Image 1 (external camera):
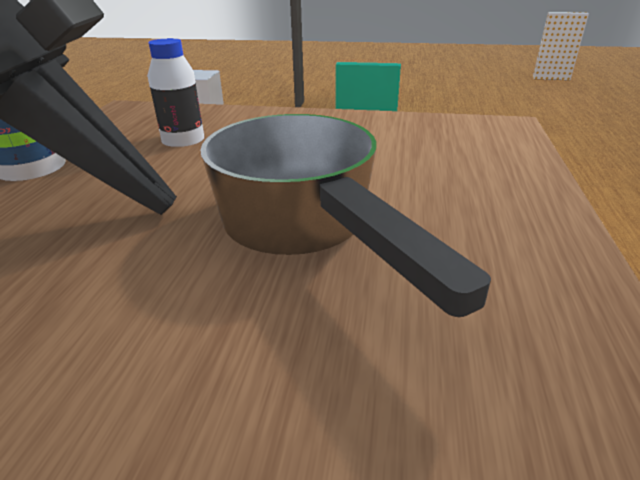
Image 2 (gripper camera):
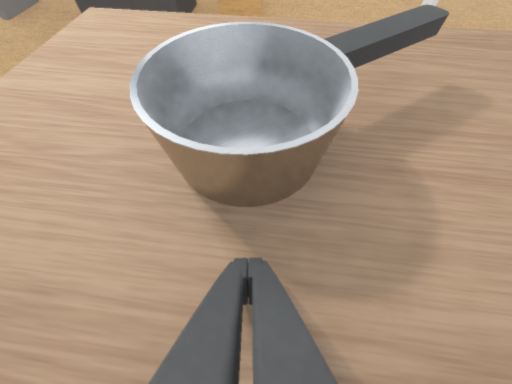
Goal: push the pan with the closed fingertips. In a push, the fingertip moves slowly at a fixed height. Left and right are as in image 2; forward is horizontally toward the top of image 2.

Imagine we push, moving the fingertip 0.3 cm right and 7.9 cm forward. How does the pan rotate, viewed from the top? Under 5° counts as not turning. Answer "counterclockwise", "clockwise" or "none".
none
